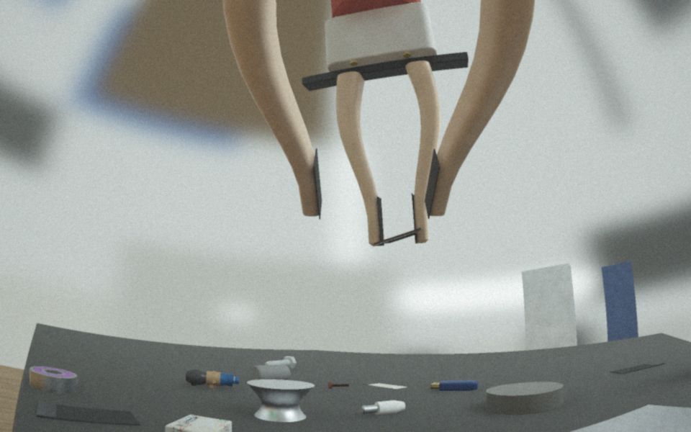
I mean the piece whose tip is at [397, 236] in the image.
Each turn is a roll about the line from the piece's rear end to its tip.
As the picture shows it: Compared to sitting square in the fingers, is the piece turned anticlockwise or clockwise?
anticlockwise
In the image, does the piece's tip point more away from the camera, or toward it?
toward
